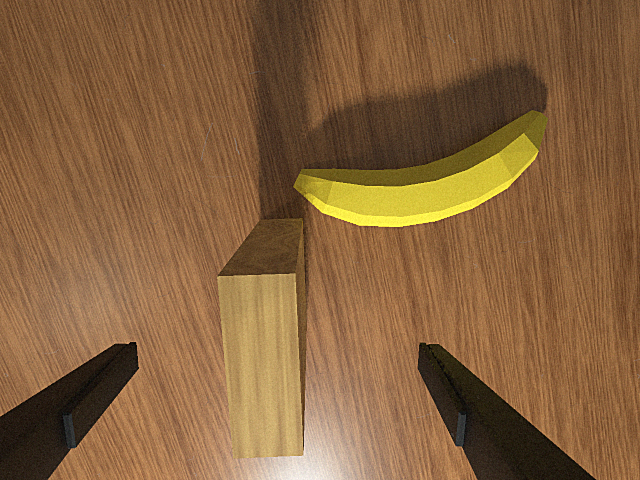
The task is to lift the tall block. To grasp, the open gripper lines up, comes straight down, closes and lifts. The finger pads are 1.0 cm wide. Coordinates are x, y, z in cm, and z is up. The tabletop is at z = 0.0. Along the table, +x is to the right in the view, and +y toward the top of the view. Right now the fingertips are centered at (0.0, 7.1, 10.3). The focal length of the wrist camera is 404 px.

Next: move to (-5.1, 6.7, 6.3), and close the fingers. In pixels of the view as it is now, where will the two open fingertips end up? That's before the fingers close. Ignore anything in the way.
(56, 319) and (274, 319)

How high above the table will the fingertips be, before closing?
6.3 cm

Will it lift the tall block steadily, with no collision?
No.
